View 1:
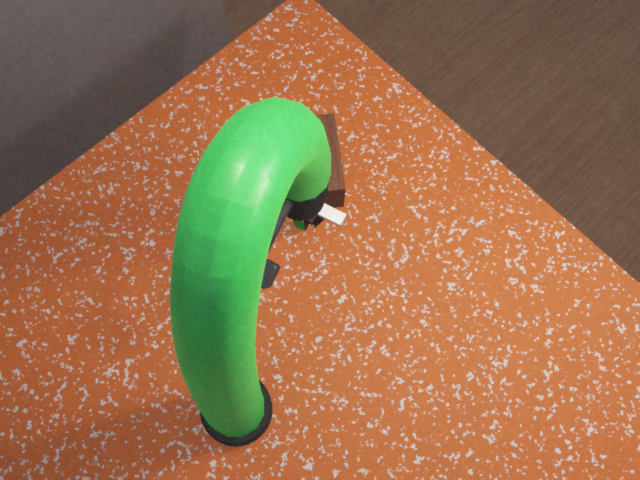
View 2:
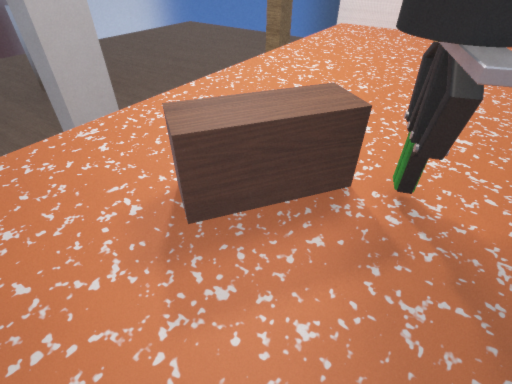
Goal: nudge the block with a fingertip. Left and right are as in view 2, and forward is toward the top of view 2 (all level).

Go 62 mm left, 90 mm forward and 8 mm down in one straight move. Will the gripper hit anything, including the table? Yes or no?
Yes
